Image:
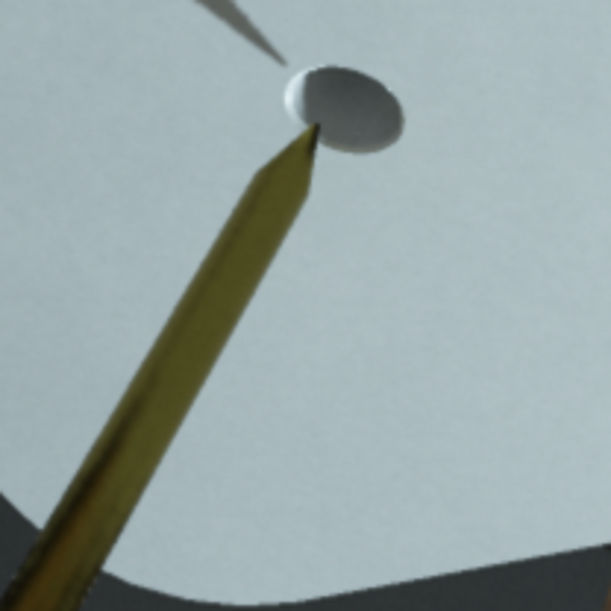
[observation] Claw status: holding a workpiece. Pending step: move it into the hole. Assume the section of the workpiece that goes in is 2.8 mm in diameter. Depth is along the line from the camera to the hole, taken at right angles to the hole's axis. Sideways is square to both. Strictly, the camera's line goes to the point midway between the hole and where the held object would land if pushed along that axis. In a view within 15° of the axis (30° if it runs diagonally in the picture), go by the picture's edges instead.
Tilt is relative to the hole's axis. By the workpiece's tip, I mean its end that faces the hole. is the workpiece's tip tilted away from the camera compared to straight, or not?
no

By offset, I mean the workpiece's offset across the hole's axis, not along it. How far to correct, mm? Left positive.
-0.9 mm
